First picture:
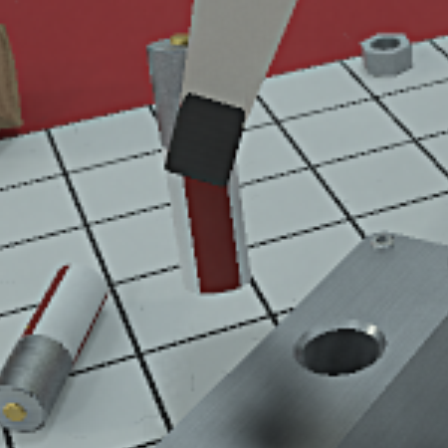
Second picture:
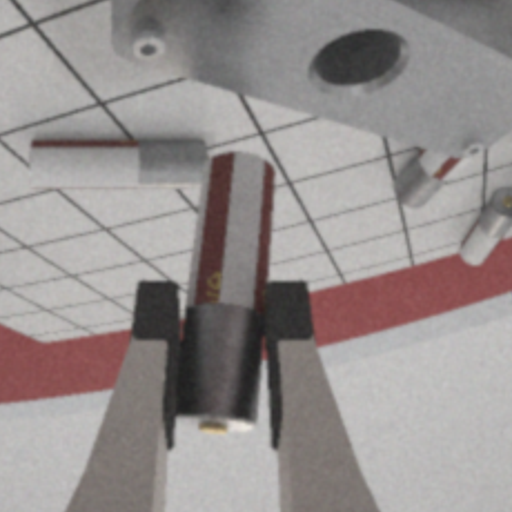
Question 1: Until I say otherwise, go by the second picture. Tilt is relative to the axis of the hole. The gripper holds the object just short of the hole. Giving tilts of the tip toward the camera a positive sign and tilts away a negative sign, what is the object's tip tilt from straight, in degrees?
-4°

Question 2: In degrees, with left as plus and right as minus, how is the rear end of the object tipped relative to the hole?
+11°

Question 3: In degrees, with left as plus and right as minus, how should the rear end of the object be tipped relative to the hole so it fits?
-11°

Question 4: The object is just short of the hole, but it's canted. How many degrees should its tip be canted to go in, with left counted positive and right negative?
+11°

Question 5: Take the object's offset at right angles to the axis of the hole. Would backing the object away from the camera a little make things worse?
Yes

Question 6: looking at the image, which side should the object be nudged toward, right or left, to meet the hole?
right

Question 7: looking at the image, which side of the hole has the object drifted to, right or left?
left
